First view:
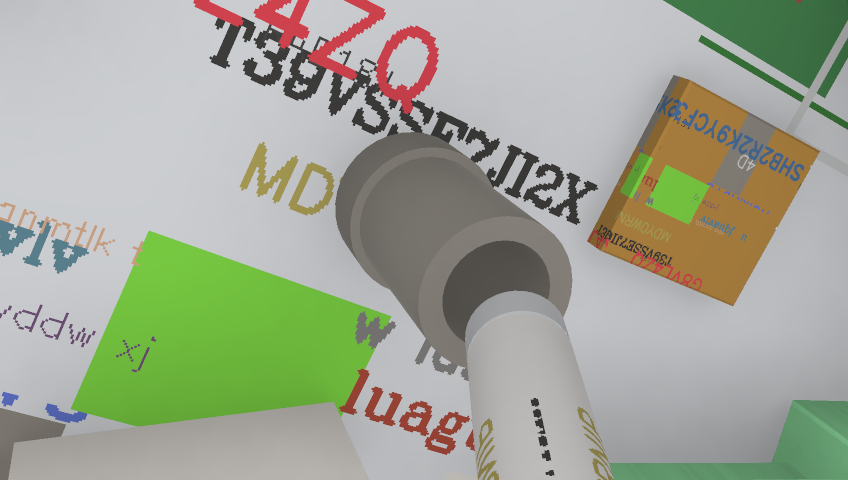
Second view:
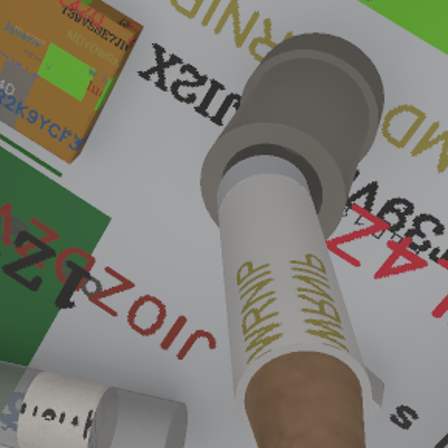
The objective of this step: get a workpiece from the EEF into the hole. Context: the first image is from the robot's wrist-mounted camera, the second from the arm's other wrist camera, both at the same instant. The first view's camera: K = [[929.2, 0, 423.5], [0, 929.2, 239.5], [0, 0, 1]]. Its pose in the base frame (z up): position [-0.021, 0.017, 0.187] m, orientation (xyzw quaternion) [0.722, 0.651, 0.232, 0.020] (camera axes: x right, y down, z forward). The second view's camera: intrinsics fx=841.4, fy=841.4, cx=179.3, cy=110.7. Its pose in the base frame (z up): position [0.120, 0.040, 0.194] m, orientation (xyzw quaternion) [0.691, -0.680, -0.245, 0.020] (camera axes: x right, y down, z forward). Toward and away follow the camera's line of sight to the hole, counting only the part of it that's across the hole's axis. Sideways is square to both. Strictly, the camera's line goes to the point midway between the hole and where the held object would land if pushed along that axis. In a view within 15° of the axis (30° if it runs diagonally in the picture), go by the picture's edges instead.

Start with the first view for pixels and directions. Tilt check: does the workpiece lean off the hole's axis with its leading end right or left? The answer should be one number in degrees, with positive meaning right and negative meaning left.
14
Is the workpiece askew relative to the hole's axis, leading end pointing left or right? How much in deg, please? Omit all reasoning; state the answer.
right, 14°
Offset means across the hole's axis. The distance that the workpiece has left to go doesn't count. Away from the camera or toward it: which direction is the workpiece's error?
Away from the camera.
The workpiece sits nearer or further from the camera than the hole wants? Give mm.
Further, 2.6 mm.
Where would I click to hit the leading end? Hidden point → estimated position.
(515, 334)
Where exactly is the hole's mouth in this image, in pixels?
(497, 295)
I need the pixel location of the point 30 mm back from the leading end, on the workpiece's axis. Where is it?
(535, 436)
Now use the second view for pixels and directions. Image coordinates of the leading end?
(262, 194)
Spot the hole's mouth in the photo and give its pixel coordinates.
(271, 191)
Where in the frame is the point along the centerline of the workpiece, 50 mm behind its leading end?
(298, 376)
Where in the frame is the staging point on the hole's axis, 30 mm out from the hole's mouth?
(230, 274)
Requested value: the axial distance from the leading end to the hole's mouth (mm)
8.3 mm
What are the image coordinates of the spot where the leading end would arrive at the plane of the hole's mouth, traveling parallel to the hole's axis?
(272, 174)
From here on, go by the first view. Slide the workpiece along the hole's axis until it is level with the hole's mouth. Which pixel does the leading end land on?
(496, 313)
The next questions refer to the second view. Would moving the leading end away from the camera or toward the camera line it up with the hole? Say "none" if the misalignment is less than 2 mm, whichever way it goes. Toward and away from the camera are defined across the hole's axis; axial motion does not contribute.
away
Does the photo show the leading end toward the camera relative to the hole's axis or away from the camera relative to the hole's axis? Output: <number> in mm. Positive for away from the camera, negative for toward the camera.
-3.3
